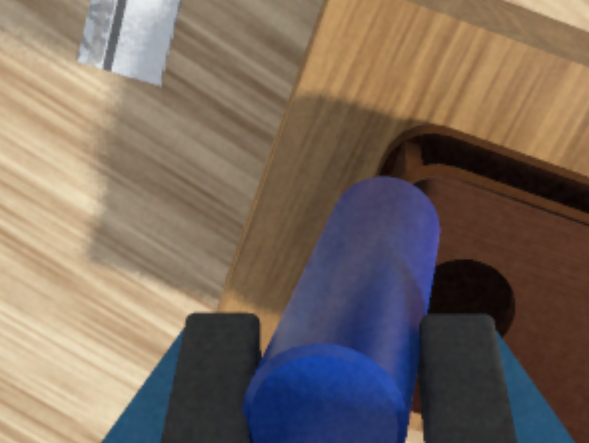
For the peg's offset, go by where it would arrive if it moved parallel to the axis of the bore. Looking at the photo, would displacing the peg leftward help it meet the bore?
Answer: No

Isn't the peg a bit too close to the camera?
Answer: Yes

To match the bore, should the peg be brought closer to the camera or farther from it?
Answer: Farther

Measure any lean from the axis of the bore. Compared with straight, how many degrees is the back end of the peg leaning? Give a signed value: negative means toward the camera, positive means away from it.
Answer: -5°

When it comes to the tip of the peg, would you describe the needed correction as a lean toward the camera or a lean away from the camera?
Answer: Toward

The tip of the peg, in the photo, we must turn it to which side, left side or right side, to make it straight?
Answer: left

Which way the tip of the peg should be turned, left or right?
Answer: It should be turned to the left.

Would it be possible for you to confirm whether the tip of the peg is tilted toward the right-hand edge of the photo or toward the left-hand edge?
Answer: It is tilted toward the right-hand edge.
